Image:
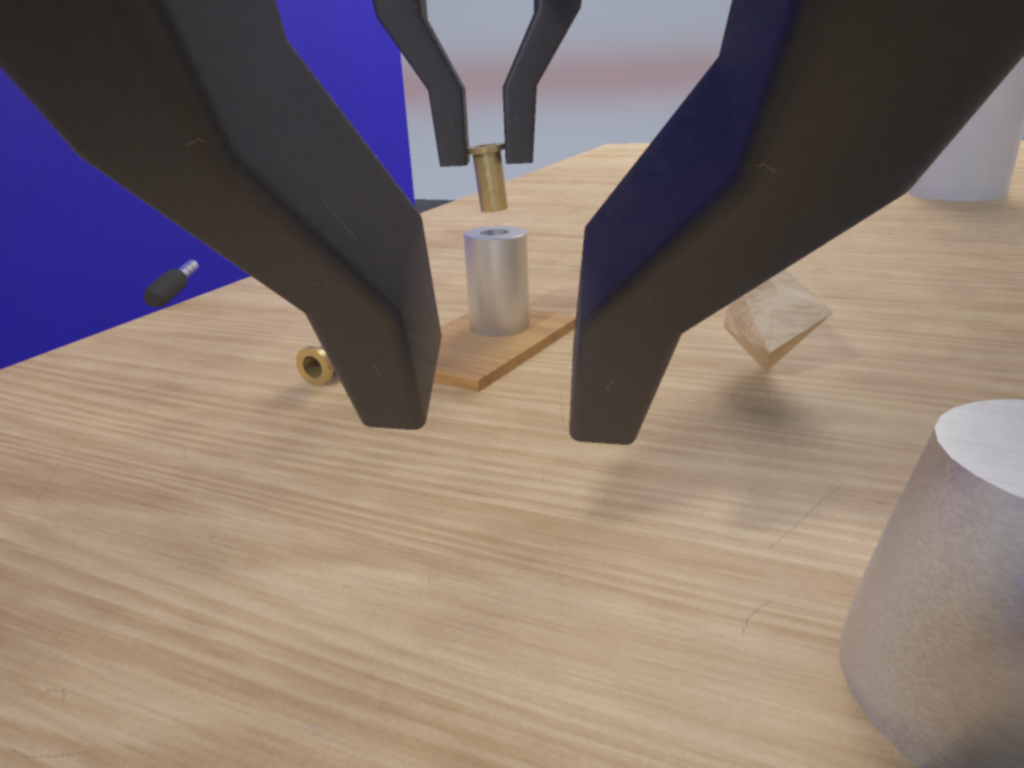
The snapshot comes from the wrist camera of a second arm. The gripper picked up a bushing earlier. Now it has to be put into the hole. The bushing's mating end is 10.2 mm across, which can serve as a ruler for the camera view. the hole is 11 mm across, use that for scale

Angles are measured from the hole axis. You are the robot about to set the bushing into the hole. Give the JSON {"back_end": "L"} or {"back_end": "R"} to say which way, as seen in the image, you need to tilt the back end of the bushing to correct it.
{"back_end": "R"}
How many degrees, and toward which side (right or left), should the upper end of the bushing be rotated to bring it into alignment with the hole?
5° to the right
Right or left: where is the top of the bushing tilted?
left
